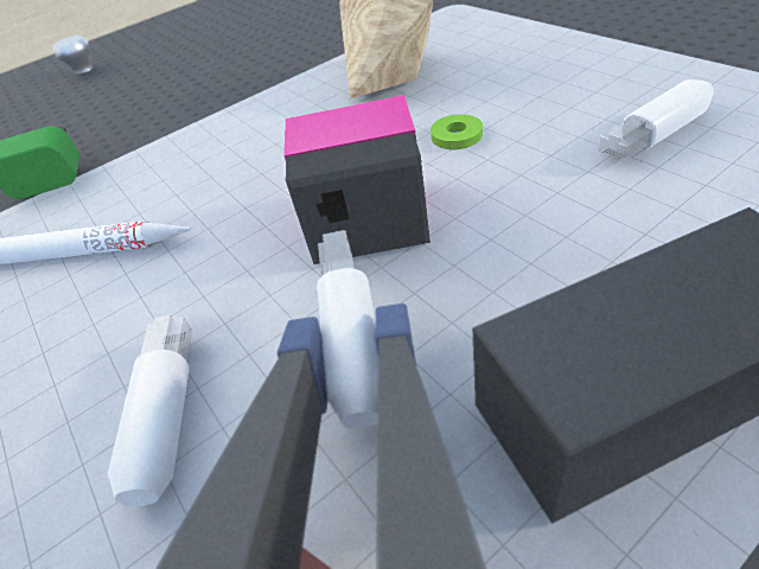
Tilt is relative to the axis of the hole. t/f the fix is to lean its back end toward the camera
true
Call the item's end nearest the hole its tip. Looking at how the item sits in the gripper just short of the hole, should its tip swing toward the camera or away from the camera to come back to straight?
Its tip should swing 8° away from the camera.
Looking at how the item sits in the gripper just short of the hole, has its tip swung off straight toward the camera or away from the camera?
Its tip has swung 8° toward the camera.
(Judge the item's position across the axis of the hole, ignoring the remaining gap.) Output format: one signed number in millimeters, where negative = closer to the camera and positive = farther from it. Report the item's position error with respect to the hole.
1
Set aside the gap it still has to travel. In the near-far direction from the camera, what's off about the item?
It's too far from the camera.
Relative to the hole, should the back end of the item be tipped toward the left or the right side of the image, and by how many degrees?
Toward the left side, 2 degrees
